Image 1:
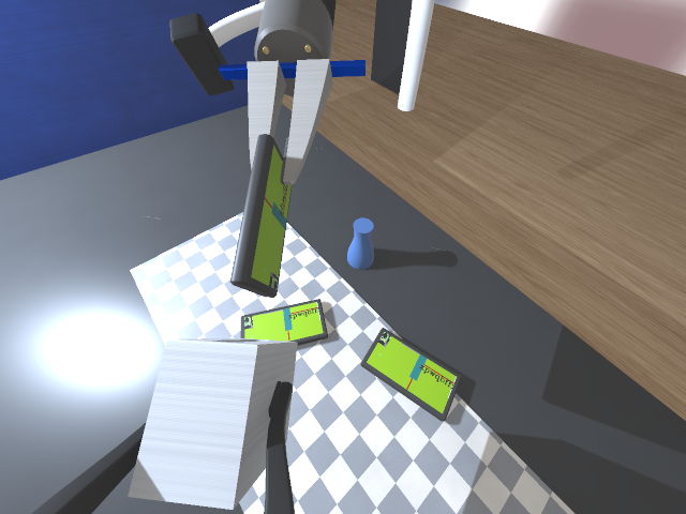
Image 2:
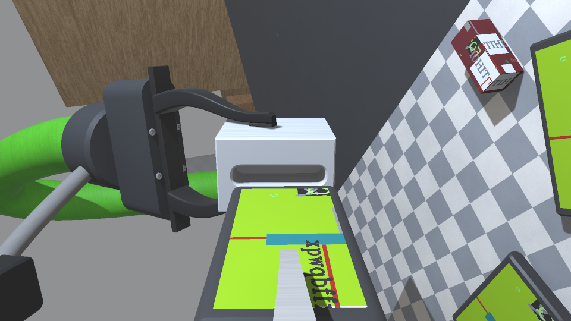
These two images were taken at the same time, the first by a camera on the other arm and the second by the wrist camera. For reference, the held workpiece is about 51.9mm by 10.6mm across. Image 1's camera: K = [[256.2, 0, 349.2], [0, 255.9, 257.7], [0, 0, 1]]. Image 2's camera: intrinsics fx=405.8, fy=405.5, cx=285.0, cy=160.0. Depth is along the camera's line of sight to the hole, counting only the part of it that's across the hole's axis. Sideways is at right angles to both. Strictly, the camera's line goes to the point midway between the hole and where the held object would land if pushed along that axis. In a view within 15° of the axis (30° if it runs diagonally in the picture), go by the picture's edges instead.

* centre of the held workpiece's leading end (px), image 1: (256, 291)
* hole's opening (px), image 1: (246, 340)
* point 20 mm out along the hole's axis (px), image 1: (251, 306)
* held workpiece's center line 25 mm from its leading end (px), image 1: (262, 254)
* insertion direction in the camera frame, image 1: [-0.06, 0.96, -0.29]
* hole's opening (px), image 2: (278, 175)
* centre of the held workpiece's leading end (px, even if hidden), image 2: (284, 195)
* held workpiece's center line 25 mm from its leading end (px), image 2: (285, 216)
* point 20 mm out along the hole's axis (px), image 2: (279, 188)
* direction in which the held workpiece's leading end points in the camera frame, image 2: [-0.02, -0.29, 0.96]
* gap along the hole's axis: 29.3 mm
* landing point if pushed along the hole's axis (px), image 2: (283, 175)
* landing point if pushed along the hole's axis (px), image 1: (248, 340)

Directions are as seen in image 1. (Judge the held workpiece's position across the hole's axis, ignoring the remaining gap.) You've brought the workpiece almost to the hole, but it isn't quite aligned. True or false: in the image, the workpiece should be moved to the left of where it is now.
True

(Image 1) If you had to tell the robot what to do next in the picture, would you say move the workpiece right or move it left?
I'd say move it left.

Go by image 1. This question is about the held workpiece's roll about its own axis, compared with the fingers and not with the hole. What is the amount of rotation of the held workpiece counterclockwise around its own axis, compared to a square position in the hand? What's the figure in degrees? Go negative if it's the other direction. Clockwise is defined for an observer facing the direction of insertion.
0

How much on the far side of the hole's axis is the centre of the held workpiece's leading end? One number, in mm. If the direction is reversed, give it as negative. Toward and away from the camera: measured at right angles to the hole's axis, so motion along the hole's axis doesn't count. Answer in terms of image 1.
2.6

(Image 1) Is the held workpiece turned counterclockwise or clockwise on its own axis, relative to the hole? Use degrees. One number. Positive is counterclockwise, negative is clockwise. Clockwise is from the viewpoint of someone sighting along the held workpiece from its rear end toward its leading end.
0

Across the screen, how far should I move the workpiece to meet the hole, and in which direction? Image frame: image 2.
2.8 mm to the left

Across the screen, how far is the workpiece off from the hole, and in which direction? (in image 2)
2.8 mm to the right
